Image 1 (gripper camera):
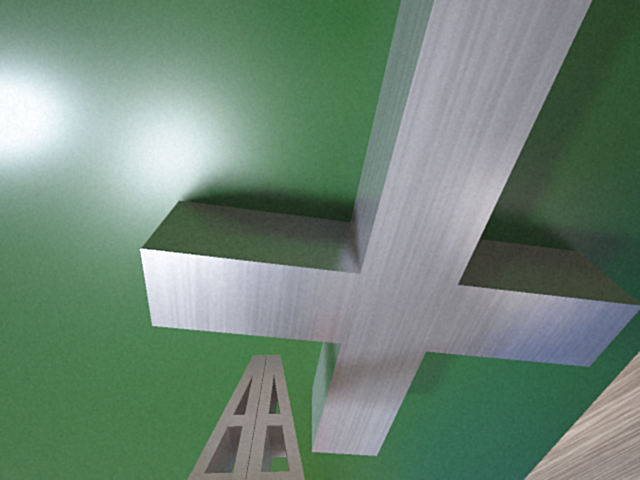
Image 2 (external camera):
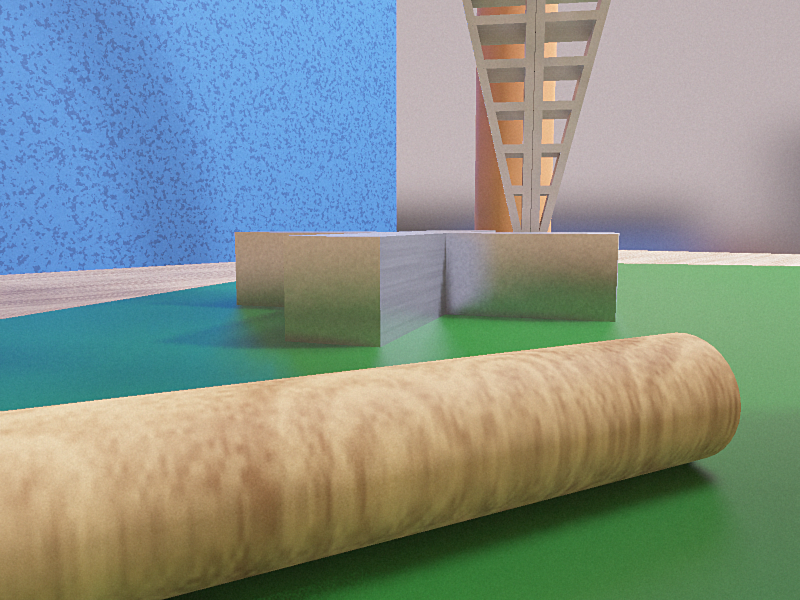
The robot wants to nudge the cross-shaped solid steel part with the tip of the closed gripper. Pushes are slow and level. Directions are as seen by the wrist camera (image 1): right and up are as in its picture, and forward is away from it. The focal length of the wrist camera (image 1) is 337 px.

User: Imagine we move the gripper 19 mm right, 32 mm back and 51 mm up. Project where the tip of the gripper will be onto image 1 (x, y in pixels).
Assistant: (320, 223)

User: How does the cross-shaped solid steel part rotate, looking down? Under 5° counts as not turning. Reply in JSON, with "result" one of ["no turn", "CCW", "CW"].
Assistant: {"result": "CW"}

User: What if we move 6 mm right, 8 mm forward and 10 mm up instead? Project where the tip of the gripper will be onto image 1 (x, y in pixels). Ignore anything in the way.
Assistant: (287, 334)

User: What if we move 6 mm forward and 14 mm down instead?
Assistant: (270, 396)

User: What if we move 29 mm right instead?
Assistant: (346, 367)

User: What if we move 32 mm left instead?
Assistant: (182, 367)
